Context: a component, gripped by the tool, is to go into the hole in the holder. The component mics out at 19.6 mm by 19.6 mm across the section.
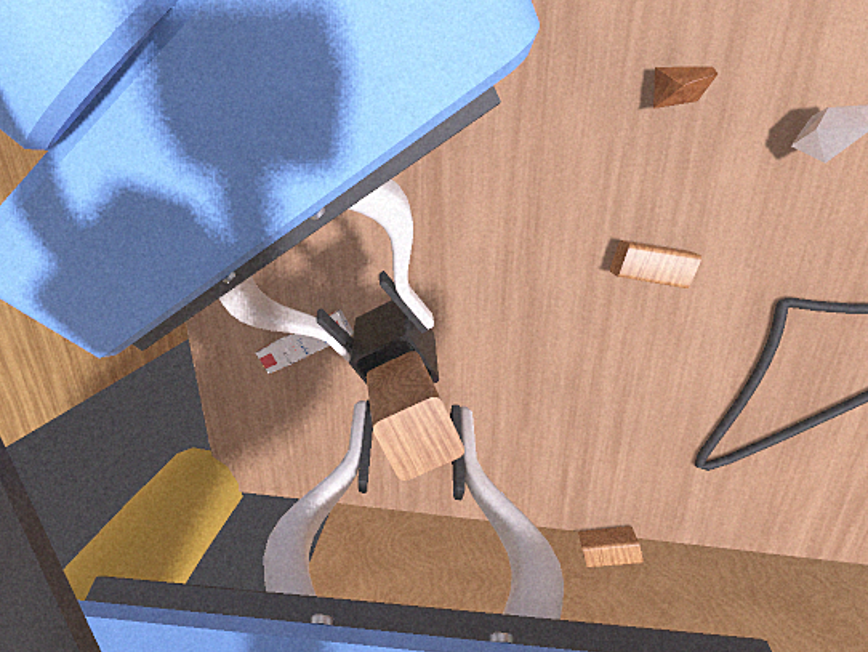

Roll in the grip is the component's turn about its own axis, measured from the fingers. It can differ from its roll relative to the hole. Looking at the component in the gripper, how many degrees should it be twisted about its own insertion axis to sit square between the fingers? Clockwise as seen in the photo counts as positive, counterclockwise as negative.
27.1°
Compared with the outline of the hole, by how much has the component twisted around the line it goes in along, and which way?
Clockwise, 6.7°.
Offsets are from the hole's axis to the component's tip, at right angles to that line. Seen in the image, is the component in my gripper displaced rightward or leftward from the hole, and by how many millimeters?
Rightward, 3 mm
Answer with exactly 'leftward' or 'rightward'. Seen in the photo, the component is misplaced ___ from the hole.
rightward
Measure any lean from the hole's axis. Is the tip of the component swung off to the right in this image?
No.
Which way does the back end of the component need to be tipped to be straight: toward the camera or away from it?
The back end needs to be tipped away from the camera.
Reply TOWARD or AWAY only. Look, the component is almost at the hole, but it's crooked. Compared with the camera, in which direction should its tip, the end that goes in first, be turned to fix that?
TOWARD
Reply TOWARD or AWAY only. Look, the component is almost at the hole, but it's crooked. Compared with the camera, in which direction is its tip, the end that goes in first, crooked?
AWAY
